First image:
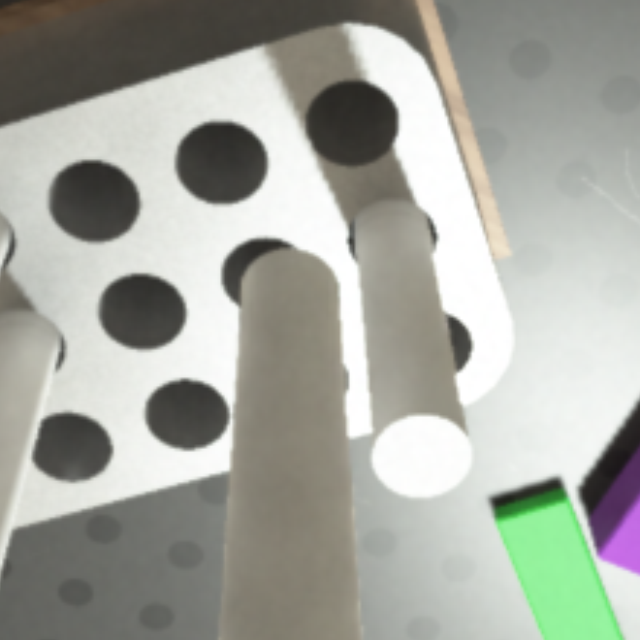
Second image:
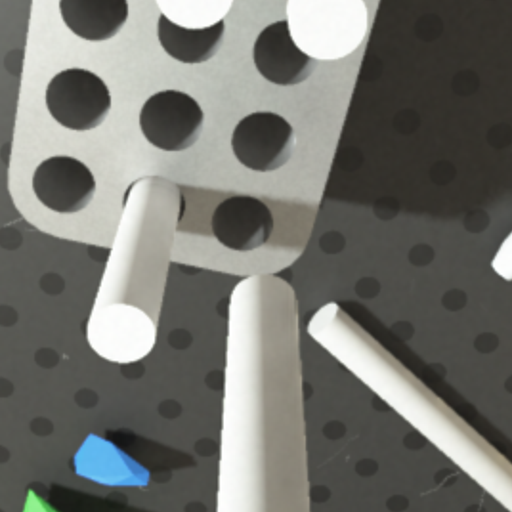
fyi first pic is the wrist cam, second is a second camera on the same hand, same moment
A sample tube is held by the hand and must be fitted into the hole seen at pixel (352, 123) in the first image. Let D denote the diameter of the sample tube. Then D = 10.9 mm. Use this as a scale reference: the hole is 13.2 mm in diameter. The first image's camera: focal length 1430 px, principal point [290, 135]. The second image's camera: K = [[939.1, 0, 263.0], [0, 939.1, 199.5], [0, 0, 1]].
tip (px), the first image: [290, 287]
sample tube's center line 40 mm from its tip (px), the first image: [290, 530]
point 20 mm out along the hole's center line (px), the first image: [359, 188]
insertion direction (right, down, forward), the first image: [0.00, -0.41, 0.91]
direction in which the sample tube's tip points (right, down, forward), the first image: [0.00, -0.41, 0.91]
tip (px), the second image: [263, 300]
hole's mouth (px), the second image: [242, 223]
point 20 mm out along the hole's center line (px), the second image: [240, 268]
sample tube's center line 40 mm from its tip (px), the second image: [263, 459]
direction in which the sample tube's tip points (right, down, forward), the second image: [0.00, -0.41, 0.91]
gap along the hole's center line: 44.1 mm
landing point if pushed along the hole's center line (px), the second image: [263, 192]
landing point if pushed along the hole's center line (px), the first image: [290, 123]

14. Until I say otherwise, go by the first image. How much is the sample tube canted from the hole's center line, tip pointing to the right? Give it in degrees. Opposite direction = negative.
0

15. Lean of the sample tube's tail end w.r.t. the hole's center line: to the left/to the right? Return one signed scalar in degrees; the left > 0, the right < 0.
0
